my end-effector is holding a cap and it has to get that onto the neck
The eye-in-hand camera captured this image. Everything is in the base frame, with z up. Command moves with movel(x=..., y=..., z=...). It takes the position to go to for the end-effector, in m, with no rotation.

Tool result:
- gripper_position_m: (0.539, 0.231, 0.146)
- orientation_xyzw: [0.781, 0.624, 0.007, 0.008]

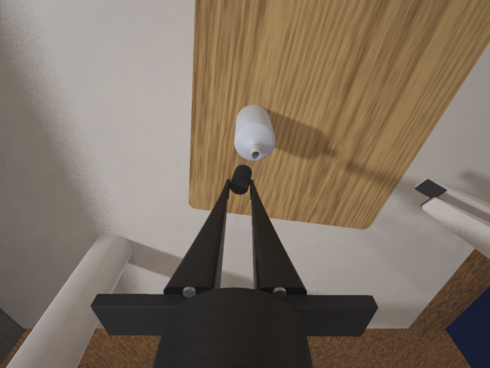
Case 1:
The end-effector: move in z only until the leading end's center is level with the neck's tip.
movel(x=0.539, y=0.231, z=0.119)
